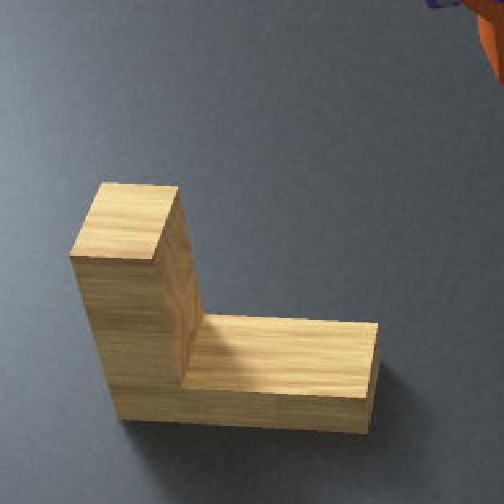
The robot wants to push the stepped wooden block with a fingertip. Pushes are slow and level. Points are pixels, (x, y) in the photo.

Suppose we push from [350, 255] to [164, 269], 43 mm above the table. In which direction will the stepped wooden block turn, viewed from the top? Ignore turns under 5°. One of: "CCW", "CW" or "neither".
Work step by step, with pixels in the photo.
In the photo, it goes mostly left.
The center of mass is at [199, 331]. Projected to the push's height, it's at [189, 283].
The push's line passes above the center of mass.
Pushing left, above the center of mass, turns it counterclockwise.
Answer: CCW
